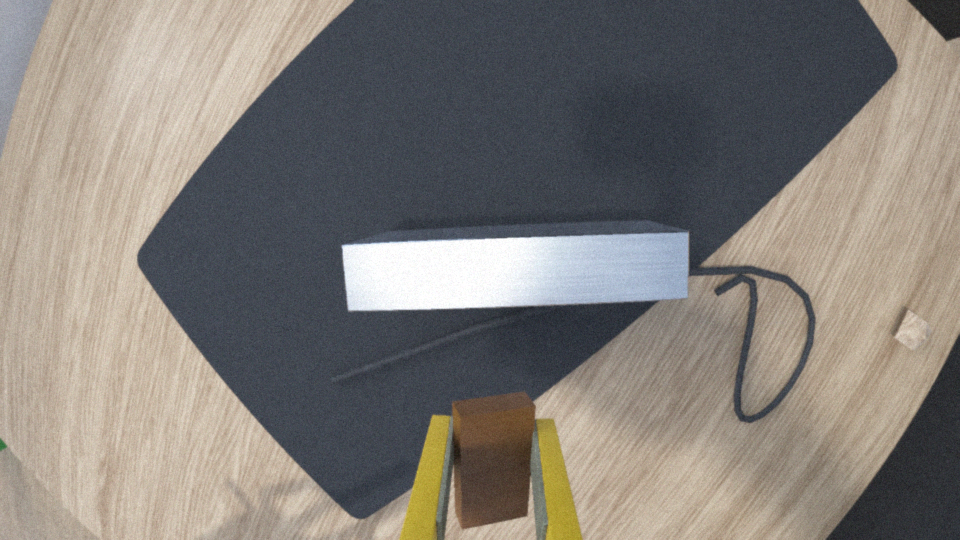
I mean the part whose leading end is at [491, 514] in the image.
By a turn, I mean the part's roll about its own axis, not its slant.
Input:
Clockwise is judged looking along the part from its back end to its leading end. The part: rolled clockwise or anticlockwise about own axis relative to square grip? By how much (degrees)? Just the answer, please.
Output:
anticlockwise, 18°

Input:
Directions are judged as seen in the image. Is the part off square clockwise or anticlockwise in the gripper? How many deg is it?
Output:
anticlockwise, 18°
